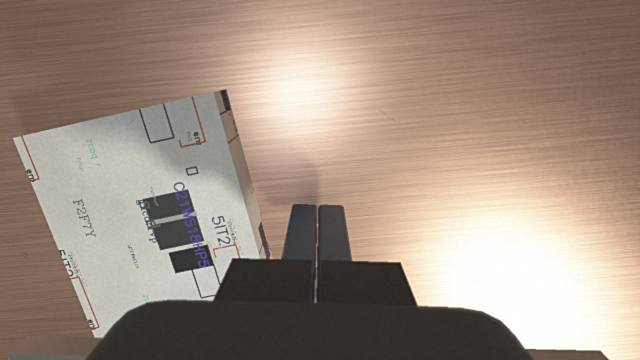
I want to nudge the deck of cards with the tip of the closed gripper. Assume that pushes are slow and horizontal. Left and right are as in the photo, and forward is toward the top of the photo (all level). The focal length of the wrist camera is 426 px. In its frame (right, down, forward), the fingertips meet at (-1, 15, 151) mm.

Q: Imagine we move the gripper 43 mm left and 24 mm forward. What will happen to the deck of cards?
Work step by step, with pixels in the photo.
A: The push goes from (317, 223) to (192, 157).
In the photo, it goes mostly left.
The center of mass is at (167, 238). Projected to the push's height, it's at (163, 243).
The push's line passes above the center of mass.
Pushing left, above the center of mass, turns it counterclockwise.
Answer: It slides, and turns counterclockwise by about 25° (seen from above).
